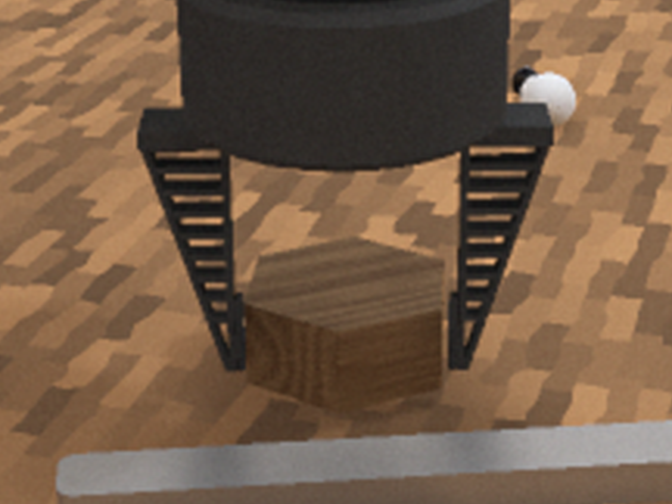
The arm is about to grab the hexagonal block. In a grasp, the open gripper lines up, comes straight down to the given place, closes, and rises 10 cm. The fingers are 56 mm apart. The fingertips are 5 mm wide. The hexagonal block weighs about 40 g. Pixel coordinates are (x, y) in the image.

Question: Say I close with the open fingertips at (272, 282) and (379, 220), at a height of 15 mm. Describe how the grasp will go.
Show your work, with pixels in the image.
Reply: Way in: a finger hits the hexagonal block at (275, 255).
Answer: A finger hits the hexagonal block on the way in.
